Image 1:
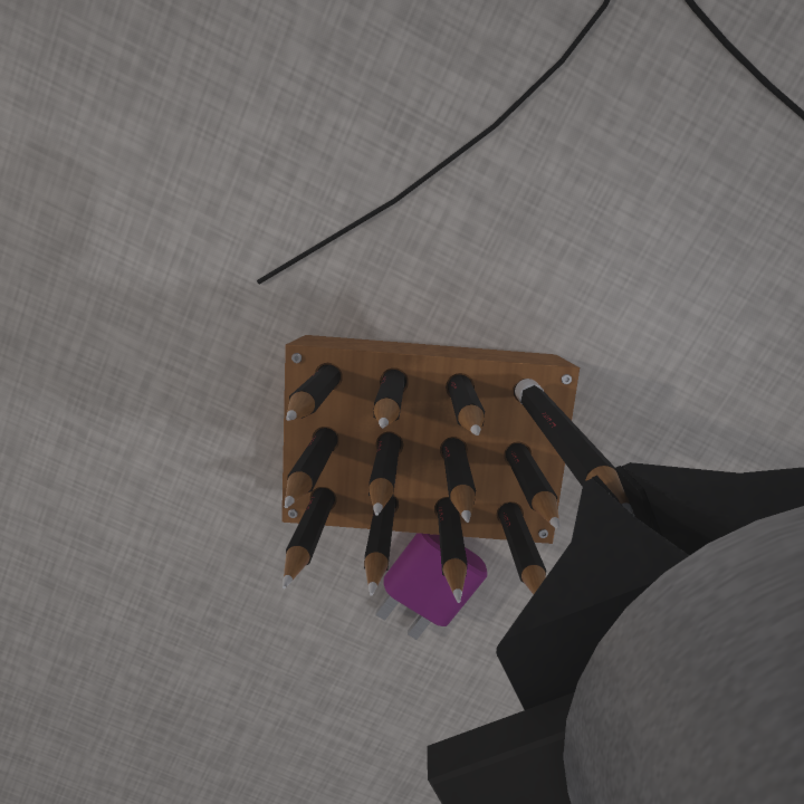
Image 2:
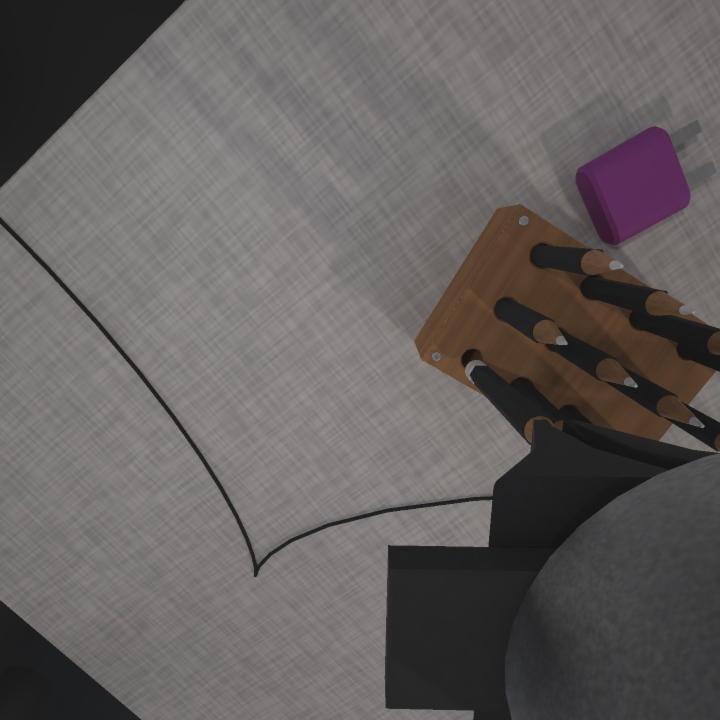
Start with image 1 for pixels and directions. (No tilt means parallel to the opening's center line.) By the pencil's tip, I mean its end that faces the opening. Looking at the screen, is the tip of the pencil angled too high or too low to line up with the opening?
Too high
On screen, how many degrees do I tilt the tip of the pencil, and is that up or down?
4°, down
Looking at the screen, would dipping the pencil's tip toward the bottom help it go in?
Yes
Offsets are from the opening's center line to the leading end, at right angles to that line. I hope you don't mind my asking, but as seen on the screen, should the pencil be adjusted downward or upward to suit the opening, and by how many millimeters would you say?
Downward, 2.7 mm
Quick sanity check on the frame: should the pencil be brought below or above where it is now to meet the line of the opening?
Below
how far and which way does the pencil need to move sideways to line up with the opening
1.4 mm right
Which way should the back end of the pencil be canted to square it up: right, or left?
It should be canted left.
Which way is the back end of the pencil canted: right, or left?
It's canted right.
